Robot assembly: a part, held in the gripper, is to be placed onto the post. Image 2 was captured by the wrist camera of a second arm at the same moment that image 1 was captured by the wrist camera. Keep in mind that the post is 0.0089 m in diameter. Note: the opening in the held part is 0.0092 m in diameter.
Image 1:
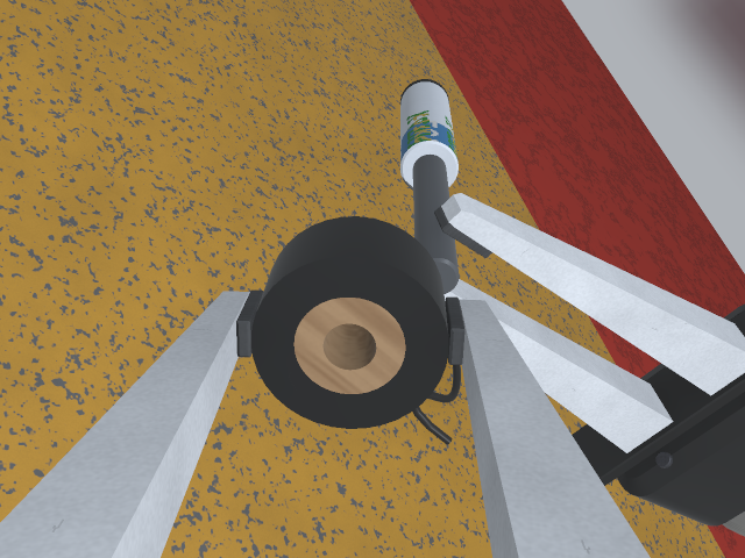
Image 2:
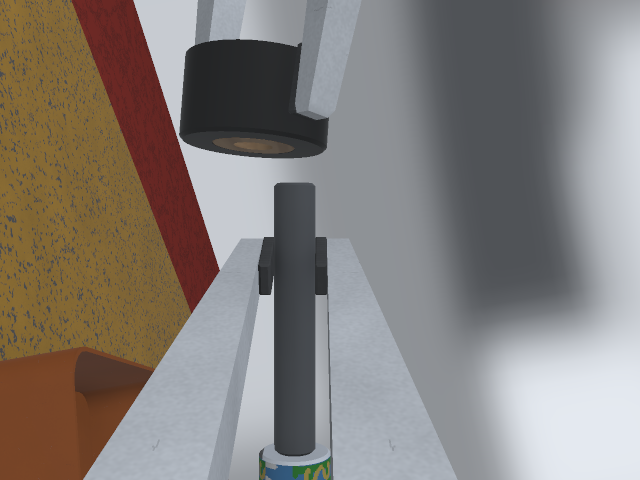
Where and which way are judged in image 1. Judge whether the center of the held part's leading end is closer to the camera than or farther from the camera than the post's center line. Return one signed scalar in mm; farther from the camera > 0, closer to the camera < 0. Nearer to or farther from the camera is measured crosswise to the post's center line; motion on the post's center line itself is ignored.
-1.1
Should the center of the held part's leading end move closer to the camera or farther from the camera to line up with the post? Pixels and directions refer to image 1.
Farther
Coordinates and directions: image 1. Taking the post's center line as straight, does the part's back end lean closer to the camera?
Yes
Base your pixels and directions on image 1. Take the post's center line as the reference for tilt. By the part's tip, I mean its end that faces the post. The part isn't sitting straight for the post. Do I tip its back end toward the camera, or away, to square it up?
Away
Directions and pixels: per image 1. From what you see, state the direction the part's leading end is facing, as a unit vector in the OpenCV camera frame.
[0.03, -0.42, 0.90]
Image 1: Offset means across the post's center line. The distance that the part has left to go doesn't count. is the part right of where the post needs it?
no
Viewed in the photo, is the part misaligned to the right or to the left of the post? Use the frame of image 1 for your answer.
Left
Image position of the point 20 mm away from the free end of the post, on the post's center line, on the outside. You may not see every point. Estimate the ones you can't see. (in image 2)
(294, 89)
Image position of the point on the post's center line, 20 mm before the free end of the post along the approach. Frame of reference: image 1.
(441, 333)
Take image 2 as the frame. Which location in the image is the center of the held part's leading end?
(253, 146)
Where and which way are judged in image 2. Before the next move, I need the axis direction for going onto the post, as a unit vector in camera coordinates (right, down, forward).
[0.00, 1.00, 0.02]
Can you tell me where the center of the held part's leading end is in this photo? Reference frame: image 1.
(355, 297)
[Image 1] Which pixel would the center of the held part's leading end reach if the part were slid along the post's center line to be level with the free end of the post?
(358, 272)
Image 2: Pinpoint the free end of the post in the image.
(294, 183)
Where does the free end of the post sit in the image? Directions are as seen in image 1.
(437, 278)
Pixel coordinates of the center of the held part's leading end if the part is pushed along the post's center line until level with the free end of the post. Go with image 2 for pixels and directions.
(253, 186)
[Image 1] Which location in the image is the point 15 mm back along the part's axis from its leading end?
(351, 334)
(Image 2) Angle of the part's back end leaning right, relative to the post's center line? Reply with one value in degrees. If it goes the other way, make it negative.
+4
